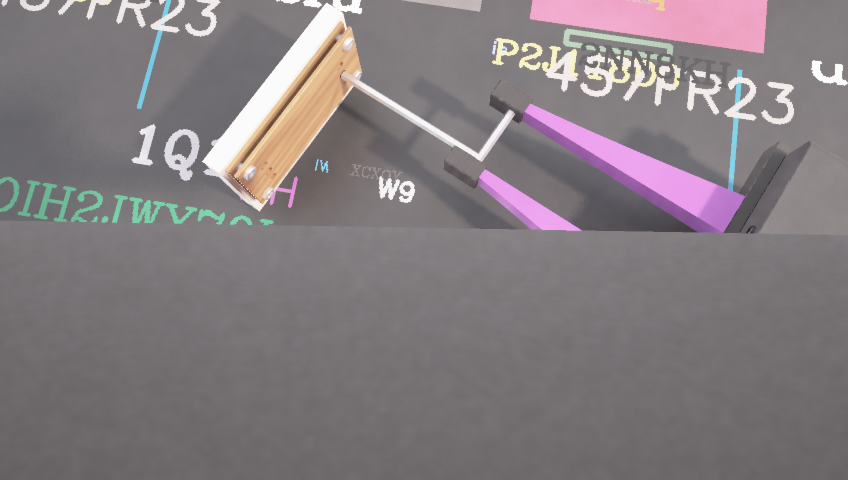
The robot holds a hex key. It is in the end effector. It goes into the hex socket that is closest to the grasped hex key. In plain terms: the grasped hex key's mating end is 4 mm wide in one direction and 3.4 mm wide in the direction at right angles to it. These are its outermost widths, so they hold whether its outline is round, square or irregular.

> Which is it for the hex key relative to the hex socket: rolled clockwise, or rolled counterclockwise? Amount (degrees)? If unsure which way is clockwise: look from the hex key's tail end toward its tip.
Unclear from this view: somewhere between 34° clockwise and 21° counterclockwise. A closer look or another angle would help.
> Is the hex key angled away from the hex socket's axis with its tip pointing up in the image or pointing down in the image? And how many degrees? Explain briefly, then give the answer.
Tip at (342, 74)
50 mm back along its center line: (429, 128)
If it were straight, that would be at (429, 130)
The difference has a component of 1.7 px up in the image
At about 2.18 px/mm, that's 1.7 / 2.18 = 0.8 mm
Its tail end leans asin(0.8 / 50) = 1° that way, so its tip points down in the image
Final answer: Down, 1°
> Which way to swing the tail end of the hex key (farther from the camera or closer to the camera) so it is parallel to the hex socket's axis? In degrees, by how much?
Farther, 3°
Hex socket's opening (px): (342, 74)
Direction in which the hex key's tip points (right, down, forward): [-0.82, -0.54, 0.18]
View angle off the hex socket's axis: 70°
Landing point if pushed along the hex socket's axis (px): (342, 74)
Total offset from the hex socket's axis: 0.3 mm
